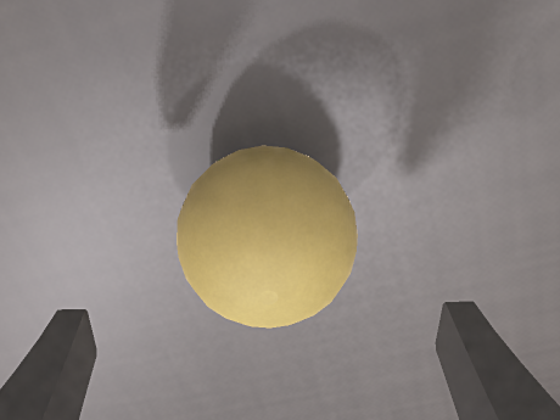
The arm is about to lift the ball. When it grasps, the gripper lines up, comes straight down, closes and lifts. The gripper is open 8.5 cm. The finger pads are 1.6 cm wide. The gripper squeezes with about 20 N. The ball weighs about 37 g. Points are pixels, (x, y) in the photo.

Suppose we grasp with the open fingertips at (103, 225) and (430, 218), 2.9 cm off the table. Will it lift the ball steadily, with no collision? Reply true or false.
true
